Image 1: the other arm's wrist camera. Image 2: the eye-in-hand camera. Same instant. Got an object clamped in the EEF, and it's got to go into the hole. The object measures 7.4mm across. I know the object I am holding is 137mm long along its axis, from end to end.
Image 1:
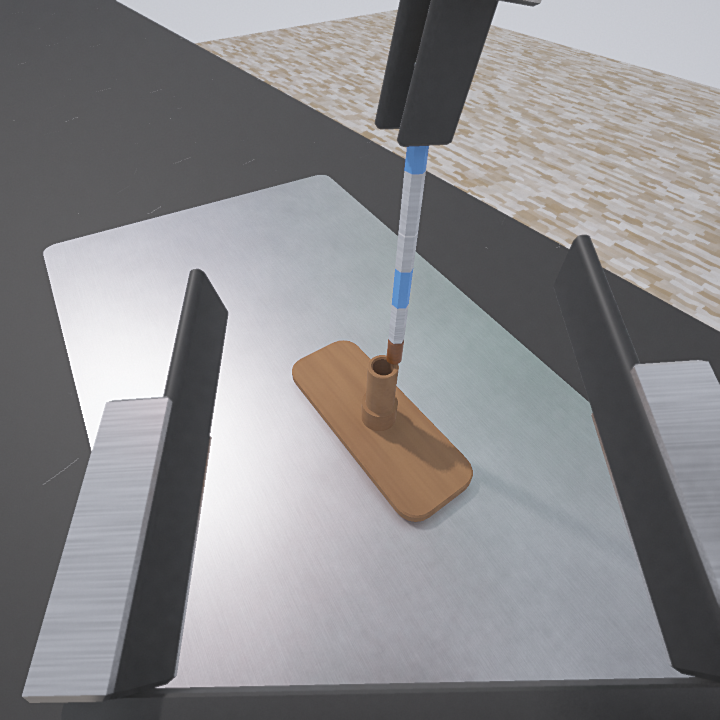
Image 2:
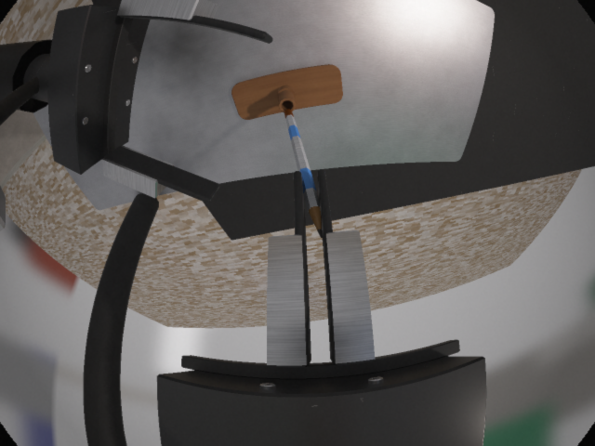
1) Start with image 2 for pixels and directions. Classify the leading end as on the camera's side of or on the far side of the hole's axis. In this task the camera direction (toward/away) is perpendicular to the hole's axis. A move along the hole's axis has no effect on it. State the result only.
Far side
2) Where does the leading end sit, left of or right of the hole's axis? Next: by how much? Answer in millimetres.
0 mm
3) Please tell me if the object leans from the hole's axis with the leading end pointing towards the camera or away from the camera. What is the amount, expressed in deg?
3° towards
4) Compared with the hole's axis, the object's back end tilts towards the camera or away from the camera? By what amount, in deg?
3° away
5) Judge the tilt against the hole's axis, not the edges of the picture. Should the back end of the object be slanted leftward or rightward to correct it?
It should be slanted leftward.
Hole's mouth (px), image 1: [383, 366]
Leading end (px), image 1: [393, 360]
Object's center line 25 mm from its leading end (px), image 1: [398, 319]
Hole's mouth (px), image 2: [287, 106]
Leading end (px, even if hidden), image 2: [288, 112]
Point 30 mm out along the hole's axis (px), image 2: [288, 118]
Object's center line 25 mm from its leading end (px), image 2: [291, 124]
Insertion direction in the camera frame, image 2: [-0.07, -0.76, 0.64]
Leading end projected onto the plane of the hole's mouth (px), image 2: [288, 112]
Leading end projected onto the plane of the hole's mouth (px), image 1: [393, 361]
